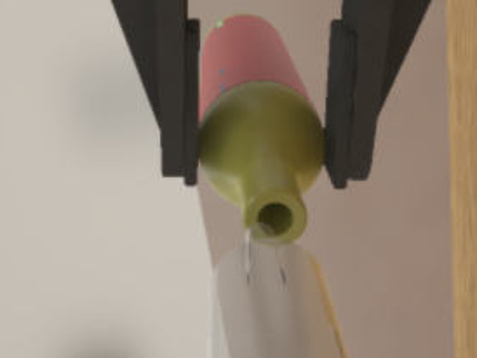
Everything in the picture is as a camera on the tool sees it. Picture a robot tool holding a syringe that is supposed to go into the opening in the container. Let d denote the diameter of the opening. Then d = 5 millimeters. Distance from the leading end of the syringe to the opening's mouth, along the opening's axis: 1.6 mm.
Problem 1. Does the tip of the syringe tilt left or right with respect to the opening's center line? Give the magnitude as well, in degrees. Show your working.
Tip at (260, 235)
20 mm back along its center line: (270, 311)
If it were straight, that would be at (270, 311)
The difference has a component of 0.0 px left
At about 9.08 px/mm, that's 0.0 / 9.08 = 0.0 mm
Its tail end leans asin(0.0 / 20) = 0° that way
So: 0°

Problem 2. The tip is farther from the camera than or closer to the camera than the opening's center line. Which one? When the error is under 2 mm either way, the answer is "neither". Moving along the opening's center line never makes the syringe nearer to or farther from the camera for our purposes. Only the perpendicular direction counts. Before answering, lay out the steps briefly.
Tip at (260, 235), opening at (275, 219)
Gap along the axis ≈ 1.6 mm
Pushed straight in, it lands at (259, 230)
Its miss has a component of 8.4 px farther from the camera
Scale that way ≈ 6.72 px/mm
Offset = 8.4 / 6.72 = 1.2 mm
So: neither

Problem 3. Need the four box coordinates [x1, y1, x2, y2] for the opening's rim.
[257, 202, 293, 235]

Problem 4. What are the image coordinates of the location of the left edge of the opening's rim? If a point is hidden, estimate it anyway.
(257, 222)

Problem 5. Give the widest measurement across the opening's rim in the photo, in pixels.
37 px

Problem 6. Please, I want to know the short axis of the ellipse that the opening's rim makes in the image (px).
33 px

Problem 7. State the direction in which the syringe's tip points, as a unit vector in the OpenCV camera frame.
[0.04, -0.29, 0.96]

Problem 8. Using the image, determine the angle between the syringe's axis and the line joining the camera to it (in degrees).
25°

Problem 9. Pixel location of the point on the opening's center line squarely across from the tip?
(276, 224)
